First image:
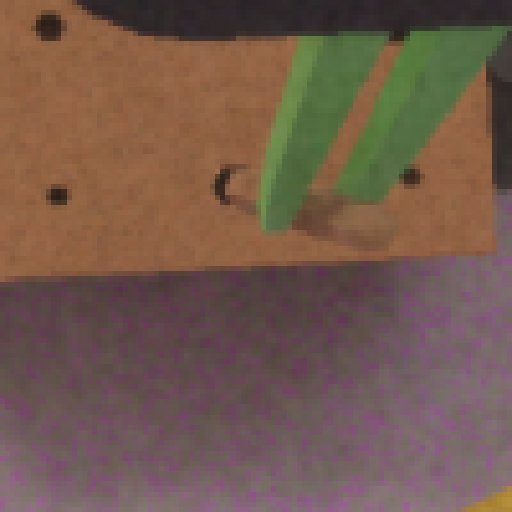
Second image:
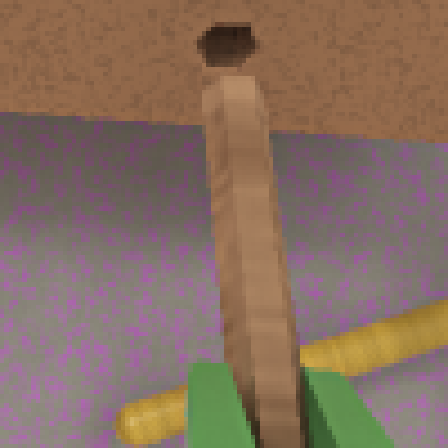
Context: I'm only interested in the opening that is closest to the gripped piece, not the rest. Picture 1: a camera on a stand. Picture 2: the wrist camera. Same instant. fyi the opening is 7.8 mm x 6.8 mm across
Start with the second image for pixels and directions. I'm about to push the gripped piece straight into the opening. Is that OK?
Yes. It's lined up and straight, so guide it straight in.
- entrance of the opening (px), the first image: (235, 186)
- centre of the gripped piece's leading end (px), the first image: (246, 190)
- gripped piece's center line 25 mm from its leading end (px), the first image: (281, 201)
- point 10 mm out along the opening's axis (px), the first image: (248, 190)
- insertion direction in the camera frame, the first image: [-0.06, 0.02, 1.00]
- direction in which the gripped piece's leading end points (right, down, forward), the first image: [-0.06, 0.01, 1.00]
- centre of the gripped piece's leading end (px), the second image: (232, 96)
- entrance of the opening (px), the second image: (227, 48)
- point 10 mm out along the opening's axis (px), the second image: (233, 103)
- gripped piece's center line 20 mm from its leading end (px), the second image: (246, 221)
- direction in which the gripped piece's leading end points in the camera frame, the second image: [0.03, -0.69, 0.72]
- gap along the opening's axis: 8.7 mm
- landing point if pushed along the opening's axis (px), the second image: (226, 49)
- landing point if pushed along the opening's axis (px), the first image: (235, 187)
